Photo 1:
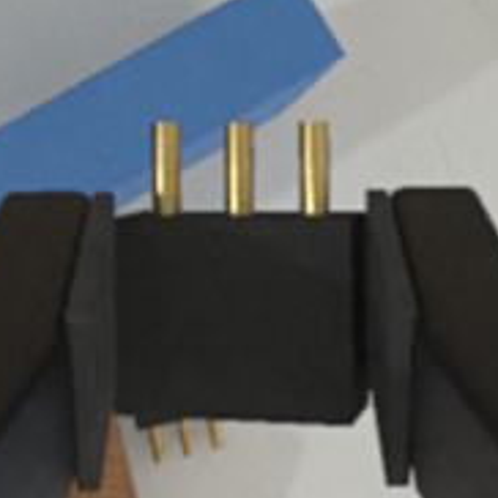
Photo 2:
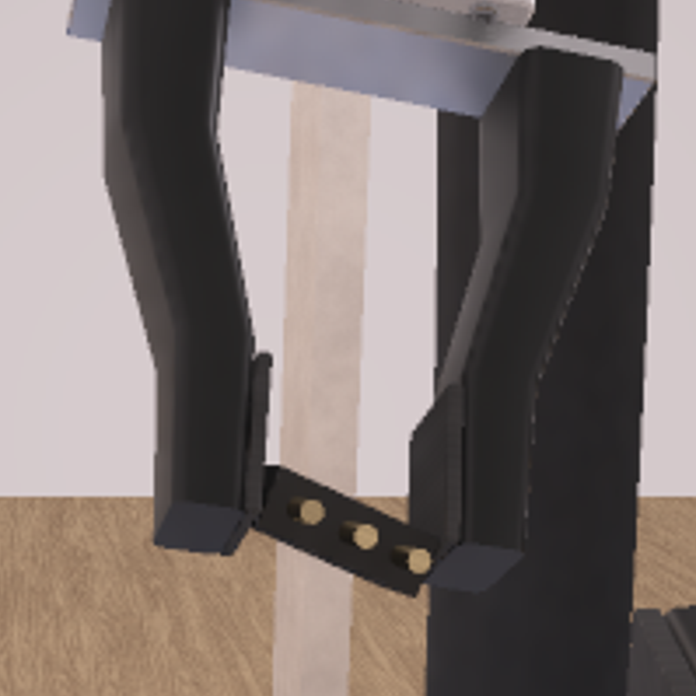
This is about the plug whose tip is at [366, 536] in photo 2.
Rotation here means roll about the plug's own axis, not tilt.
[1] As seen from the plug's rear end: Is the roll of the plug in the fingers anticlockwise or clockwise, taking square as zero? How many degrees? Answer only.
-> 16 degrees anticlockwise
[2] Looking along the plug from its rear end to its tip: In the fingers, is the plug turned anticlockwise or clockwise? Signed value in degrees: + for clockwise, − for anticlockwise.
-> -16
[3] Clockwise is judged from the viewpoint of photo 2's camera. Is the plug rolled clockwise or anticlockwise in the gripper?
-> clockwise
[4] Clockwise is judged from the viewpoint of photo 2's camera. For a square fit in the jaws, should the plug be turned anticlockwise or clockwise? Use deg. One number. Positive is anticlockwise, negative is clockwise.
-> 16
